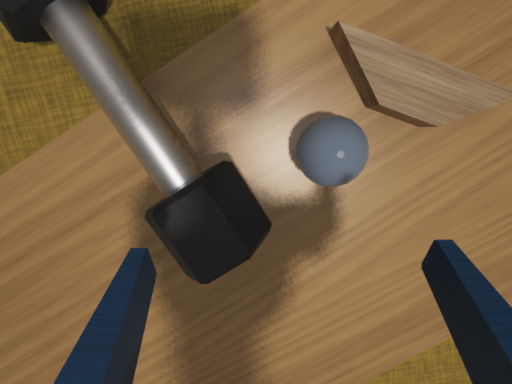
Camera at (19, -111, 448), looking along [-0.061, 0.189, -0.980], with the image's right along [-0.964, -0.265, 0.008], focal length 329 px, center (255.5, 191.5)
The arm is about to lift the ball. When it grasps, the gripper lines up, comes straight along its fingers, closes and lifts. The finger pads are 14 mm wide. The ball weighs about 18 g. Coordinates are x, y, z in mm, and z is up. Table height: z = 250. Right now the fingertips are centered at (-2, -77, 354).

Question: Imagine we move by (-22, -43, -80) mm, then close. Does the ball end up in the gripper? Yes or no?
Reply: Yes
